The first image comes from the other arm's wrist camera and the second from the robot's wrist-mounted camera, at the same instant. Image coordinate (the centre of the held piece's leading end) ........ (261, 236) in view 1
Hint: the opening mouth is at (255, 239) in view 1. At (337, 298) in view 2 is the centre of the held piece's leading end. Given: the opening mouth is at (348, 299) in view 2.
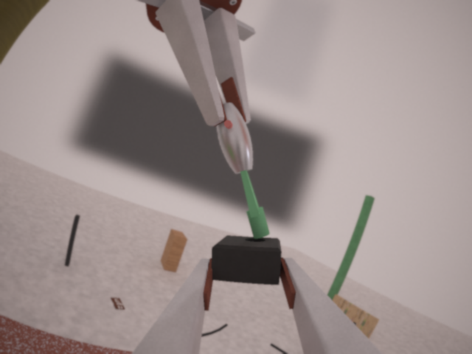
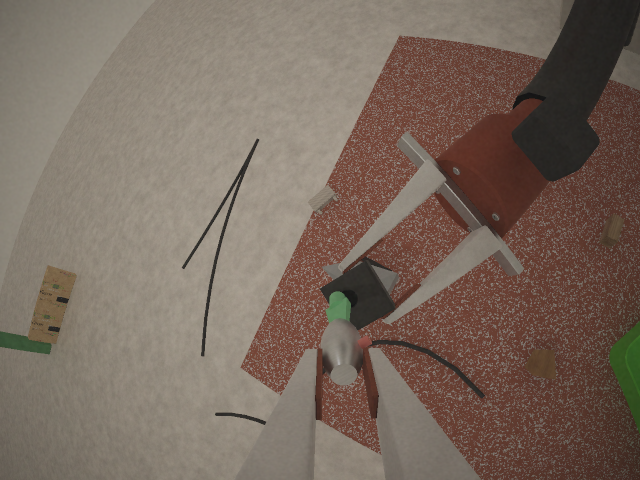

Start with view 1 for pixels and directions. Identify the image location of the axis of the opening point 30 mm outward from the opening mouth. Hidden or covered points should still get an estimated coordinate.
(257, 177)

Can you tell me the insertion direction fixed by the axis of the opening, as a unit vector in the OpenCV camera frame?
[-0.04, 1.00, -0.08]

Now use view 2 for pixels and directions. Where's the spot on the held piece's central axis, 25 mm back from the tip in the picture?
(339, 319)

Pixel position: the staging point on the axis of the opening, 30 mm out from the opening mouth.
(337, 308)

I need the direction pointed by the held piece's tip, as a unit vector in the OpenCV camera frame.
[0.02, -0.19, 0.98]

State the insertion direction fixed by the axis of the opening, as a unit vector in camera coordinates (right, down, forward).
[0.23, 0.04, 0.97]

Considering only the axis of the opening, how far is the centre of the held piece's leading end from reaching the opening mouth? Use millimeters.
1 mm

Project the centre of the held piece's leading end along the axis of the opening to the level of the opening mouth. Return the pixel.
(337, 298)

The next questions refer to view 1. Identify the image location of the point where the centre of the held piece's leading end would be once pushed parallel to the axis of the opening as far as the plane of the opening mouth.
(261, 238)

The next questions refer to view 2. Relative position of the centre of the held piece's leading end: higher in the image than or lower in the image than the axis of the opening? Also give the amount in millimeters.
0 mm

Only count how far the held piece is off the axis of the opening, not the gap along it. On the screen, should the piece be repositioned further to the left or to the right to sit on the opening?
It should be repositioned further to the right.

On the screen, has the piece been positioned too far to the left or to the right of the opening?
It has been positioned too far to the left.

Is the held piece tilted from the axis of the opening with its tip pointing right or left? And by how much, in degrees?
11.7° left

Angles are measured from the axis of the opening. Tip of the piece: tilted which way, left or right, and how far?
11.7° to the left

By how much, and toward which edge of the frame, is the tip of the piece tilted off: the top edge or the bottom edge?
13.4° toward the top edge

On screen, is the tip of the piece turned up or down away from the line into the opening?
up

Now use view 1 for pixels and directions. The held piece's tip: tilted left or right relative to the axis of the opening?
Right
